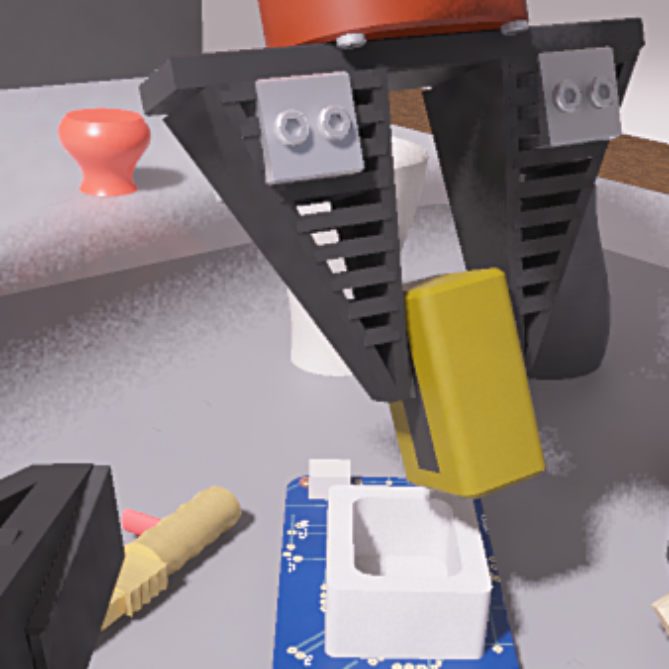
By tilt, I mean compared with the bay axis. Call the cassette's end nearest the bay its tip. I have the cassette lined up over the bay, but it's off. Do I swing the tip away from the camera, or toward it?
Away from the camera.
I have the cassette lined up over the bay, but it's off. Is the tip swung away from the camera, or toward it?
Toward the camera.
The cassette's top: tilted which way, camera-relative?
Away from the camera.
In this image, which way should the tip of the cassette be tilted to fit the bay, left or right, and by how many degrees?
Left, 18 degrees
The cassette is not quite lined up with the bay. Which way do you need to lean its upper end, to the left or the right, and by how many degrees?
To the right, 18°
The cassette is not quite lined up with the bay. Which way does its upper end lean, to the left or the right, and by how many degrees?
To the left, 18°
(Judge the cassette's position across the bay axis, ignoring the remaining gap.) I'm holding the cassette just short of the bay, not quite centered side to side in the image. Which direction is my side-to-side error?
Rightward.
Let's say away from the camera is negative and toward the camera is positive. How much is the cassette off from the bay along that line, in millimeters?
-1.9 mm
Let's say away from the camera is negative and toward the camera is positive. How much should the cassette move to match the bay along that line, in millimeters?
+1.9 mm
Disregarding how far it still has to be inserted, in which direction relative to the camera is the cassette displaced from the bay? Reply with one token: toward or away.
away
